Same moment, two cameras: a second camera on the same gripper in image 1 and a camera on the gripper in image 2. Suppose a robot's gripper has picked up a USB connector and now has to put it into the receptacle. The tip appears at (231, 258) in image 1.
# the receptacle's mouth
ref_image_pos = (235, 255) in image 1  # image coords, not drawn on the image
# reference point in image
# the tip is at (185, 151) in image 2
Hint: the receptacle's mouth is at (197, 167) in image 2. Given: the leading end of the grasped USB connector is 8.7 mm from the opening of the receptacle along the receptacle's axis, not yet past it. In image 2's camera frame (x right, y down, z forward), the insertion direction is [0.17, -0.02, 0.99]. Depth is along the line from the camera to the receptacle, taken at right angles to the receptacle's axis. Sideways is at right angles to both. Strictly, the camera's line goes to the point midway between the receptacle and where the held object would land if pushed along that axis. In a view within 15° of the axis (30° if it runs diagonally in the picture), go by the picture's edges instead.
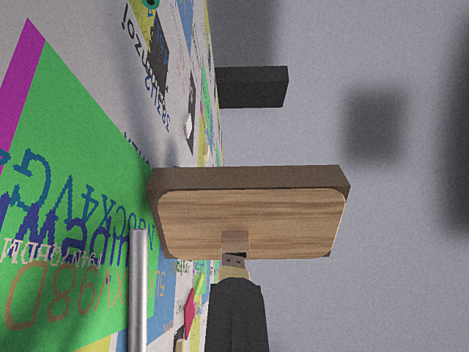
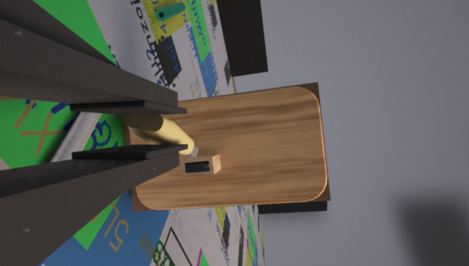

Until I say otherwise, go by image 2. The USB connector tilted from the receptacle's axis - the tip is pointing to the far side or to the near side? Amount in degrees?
far side, 9 degrees
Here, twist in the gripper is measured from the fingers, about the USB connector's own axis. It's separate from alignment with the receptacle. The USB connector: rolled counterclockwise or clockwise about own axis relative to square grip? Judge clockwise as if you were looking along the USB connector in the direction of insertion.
clockwise
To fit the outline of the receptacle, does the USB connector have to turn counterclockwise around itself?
yes
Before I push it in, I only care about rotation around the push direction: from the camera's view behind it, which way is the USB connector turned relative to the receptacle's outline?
Clockwise
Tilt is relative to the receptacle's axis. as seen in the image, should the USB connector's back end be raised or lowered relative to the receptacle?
it should be lowered.
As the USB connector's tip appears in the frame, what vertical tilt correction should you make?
Tip tilted up
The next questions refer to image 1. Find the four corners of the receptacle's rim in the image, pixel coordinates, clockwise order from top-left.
(224, 252), (246, 252), (246, 258), (224, 258)
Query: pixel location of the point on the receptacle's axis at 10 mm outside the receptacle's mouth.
(235, 270)
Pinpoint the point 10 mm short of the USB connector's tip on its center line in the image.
(233, 270)
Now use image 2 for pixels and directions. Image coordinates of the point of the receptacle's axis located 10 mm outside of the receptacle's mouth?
(190, 170)
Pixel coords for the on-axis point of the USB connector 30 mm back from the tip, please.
(157, 130)
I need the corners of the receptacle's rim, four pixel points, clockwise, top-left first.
(184, 162), (208, 160), (210, 171), (185, 173)
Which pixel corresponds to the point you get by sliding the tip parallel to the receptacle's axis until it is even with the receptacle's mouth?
(191, 149)
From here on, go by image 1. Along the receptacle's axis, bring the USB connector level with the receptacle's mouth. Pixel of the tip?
(232, 245)
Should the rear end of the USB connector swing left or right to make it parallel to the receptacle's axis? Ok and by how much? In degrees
left, 4 degrees
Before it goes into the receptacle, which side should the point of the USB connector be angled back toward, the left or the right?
It should be angled back toward the right.
